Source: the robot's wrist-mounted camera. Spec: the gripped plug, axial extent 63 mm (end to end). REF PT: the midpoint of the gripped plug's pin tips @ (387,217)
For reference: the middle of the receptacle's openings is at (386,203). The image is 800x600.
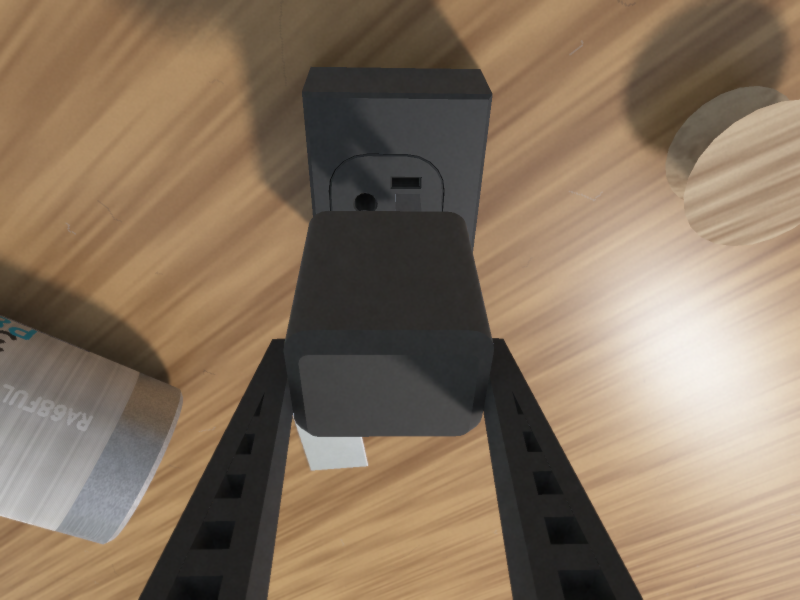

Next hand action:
It's lined up and straight, so push it straight in.
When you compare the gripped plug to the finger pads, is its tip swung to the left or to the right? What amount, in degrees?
0°
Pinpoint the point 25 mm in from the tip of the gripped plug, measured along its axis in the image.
(387,272)
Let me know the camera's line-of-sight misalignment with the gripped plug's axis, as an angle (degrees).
30
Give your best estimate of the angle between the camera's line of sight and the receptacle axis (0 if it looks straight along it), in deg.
28
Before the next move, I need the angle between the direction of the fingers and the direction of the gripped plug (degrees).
2
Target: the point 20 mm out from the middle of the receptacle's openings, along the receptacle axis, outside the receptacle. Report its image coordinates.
(387,243)
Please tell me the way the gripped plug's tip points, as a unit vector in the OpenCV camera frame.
[-0.02, -0.63, 0.78]
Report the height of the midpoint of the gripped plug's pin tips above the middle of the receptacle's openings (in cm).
0.75
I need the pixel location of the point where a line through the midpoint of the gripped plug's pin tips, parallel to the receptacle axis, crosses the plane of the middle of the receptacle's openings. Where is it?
(387,203)
